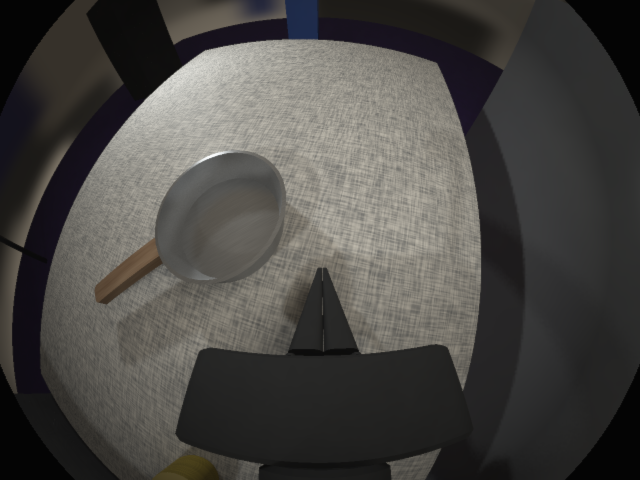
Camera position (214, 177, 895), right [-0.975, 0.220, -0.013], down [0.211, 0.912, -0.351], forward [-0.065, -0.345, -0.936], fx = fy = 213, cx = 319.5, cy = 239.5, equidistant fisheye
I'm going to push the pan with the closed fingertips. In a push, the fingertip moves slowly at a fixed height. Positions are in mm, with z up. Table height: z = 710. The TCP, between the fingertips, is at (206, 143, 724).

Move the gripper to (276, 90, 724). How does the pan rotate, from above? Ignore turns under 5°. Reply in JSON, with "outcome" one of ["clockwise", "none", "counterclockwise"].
{"outcome": "none"}
